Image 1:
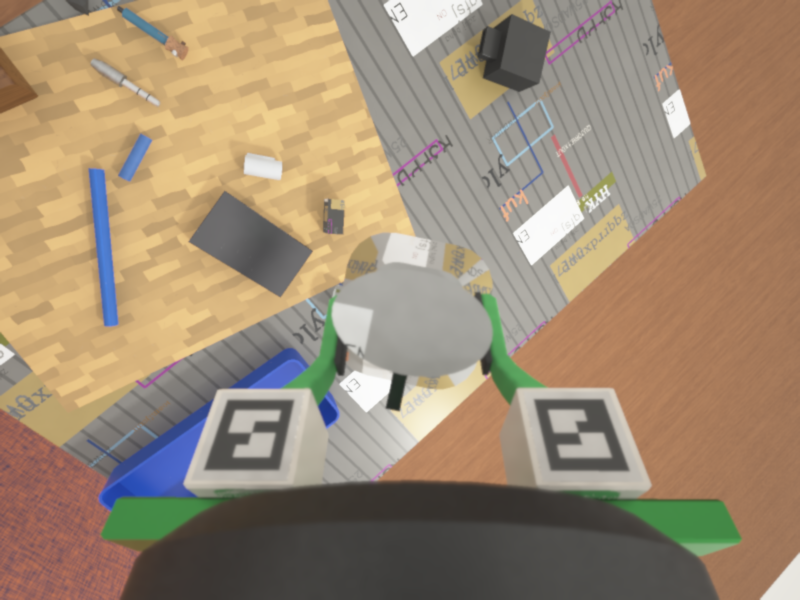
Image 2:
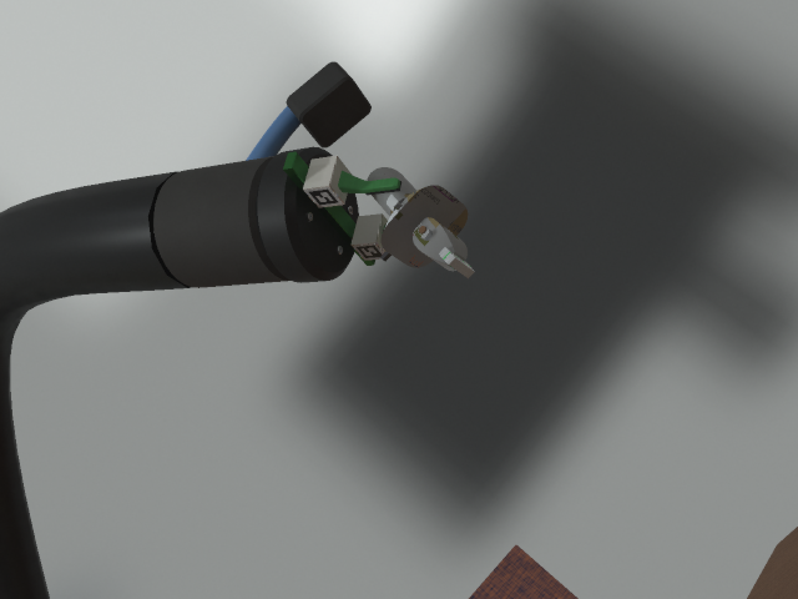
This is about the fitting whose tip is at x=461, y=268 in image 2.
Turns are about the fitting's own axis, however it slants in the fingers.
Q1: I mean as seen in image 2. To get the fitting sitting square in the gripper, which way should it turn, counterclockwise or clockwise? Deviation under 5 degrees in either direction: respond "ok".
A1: Clockwise
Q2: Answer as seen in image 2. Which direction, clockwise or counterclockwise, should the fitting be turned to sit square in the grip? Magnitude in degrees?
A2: Clockwise, 12.1 degrees
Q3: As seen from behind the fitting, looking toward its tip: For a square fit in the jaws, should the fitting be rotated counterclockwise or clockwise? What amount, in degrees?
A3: Counterclockwise, 12.1 degrees
